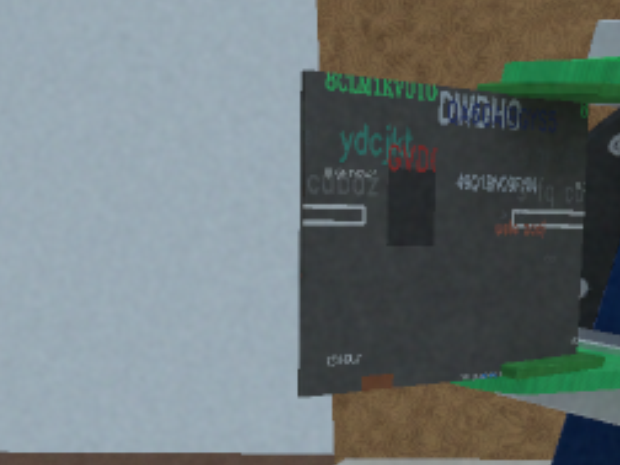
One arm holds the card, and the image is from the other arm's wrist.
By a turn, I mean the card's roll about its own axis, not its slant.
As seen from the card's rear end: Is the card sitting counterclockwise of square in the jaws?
no

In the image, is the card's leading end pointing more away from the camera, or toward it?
toward

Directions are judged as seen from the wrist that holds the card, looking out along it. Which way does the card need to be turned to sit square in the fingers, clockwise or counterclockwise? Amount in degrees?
counterclockwise, 14°

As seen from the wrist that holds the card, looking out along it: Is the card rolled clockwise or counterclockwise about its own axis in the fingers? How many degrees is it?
clockwise, 14°

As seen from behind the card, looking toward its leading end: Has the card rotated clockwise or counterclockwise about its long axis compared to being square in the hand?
clockwise
